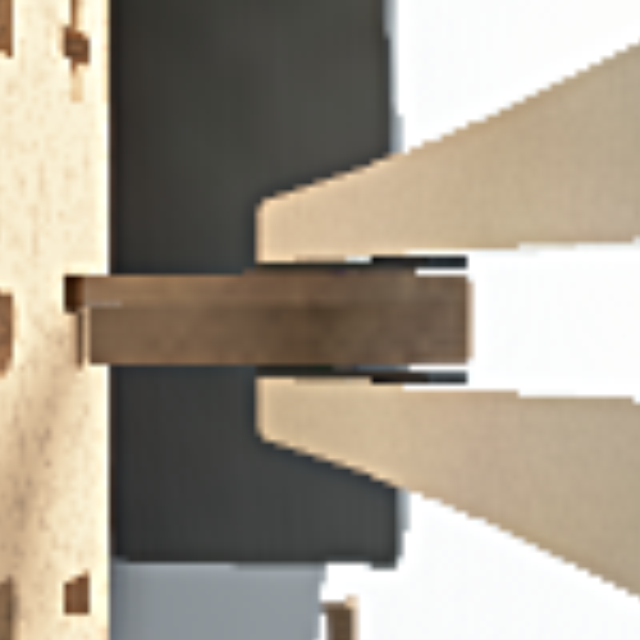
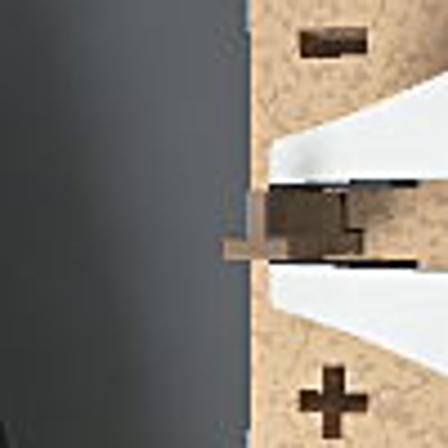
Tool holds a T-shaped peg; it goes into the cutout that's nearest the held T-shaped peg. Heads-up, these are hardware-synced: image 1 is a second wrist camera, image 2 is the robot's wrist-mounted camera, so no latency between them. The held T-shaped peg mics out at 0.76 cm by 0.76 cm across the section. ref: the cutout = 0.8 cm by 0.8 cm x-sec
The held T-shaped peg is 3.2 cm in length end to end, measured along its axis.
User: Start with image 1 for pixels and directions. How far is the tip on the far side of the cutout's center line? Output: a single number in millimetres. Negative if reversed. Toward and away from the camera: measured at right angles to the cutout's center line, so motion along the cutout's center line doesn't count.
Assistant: 0.0
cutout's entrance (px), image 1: [77, 322]
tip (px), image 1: [89, 320]
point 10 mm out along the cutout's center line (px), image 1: [193, 322]
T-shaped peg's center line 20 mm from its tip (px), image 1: [324, 319]
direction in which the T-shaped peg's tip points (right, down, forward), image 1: [-0.94, 0.00, 0.34]
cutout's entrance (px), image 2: [334, 222]
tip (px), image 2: [332, 223]
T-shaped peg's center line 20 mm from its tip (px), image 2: [289, 224]
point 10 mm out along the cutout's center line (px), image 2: [314, 222]
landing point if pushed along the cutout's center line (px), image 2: [335, 223]
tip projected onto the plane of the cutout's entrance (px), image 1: [77, 320]
